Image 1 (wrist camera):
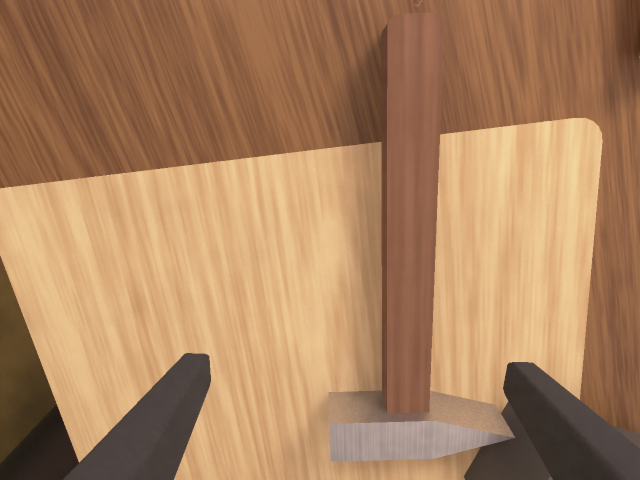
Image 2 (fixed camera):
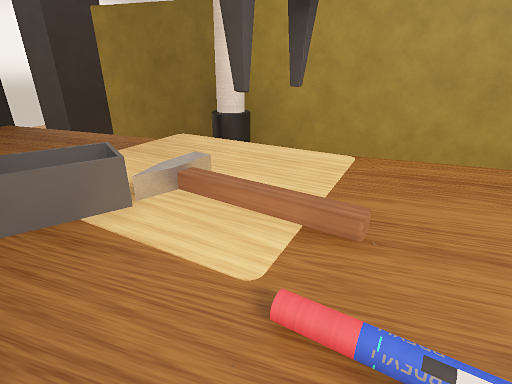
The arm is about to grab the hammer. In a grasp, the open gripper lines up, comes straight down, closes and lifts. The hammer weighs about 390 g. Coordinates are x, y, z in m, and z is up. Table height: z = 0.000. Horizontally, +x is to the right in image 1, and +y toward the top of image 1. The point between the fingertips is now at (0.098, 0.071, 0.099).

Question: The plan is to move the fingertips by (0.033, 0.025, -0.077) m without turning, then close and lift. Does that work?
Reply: No

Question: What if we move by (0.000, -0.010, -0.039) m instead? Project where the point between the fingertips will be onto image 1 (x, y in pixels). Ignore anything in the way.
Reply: (348, 329)

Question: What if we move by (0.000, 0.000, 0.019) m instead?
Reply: (364, 427)
